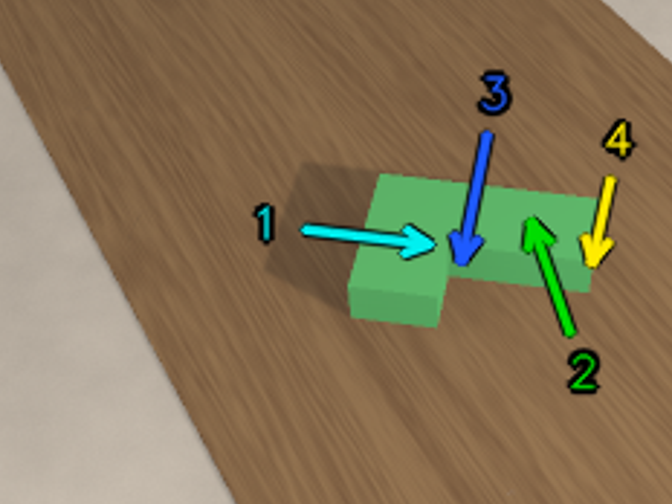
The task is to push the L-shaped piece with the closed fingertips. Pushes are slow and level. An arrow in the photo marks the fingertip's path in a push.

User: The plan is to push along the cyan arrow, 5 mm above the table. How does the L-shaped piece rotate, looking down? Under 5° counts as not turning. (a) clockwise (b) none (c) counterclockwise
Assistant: b
